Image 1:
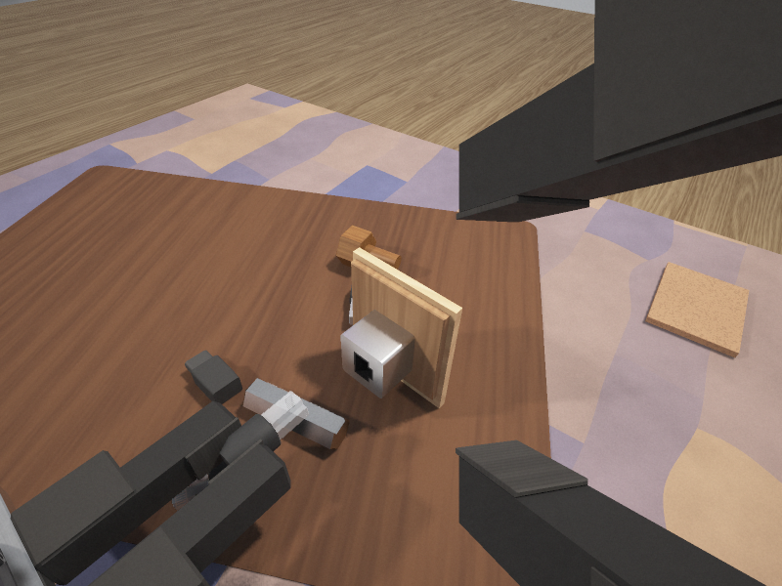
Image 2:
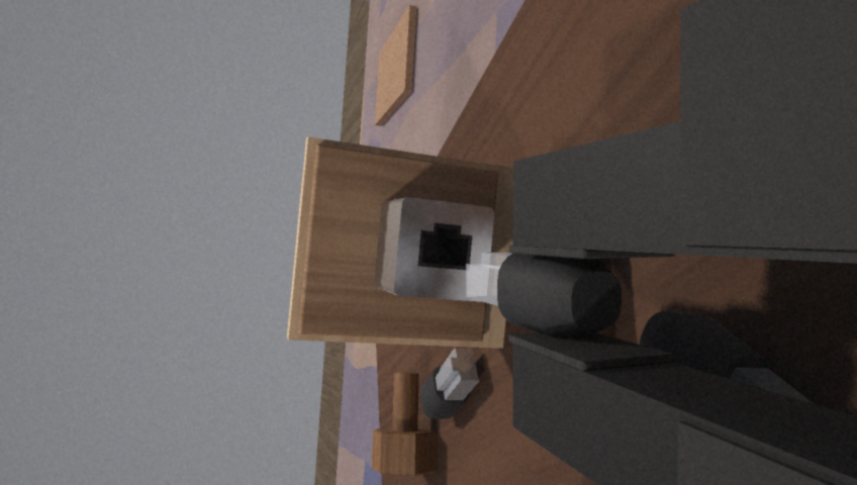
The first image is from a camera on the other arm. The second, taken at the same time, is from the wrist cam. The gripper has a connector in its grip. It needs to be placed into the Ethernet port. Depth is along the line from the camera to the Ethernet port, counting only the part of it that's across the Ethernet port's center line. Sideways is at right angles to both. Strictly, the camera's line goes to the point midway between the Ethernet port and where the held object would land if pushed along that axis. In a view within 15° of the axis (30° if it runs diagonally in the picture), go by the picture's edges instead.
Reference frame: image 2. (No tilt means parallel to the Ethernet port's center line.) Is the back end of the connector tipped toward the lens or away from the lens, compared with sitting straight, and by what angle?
Away from the lens, 3°

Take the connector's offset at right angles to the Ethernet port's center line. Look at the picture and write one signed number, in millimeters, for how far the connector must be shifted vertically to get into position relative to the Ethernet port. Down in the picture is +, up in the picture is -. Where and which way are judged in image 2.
-5 mm

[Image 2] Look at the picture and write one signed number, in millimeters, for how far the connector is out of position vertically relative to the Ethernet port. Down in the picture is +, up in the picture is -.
+5 mm

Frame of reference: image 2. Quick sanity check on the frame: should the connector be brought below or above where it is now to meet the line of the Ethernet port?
Above

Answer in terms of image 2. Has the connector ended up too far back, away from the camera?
No

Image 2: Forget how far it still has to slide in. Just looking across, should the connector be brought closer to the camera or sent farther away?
farther away

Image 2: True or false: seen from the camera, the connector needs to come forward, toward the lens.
False

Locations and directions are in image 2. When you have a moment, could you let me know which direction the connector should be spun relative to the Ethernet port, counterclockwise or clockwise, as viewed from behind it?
Clockwise

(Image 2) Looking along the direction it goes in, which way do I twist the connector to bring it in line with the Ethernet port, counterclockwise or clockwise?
Twist it 6° clockwise.

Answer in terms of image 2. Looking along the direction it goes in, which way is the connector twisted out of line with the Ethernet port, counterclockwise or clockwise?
It's twisted 6° counterclockwise out of line.
